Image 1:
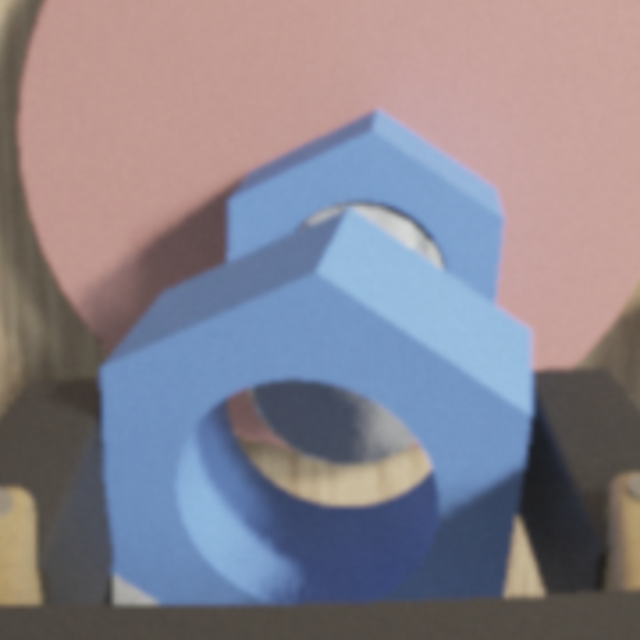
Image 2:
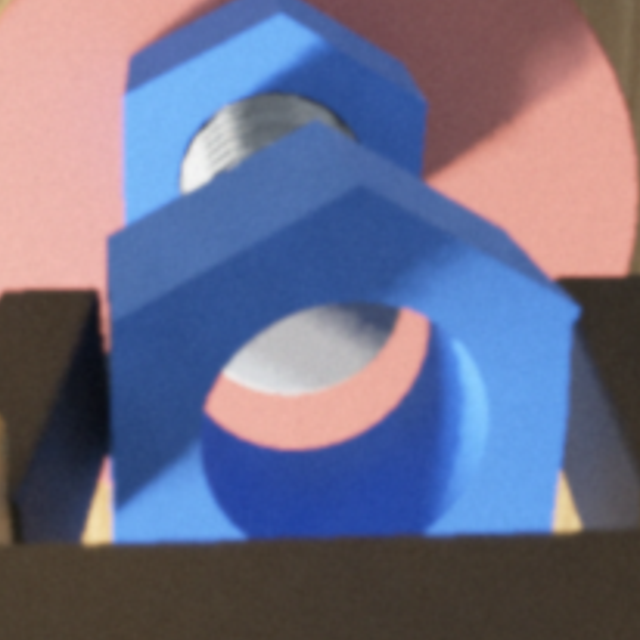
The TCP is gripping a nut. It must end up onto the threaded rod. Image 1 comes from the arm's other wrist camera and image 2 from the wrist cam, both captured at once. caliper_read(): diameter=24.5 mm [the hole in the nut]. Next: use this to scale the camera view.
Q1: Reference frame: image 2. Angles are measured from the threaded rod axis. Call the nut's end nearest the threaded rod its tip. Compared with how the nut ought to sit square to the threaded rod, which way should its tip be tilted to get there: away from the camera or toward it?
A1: Toward it

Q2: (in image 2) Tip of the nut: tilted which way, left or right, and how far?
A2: 5° to the left
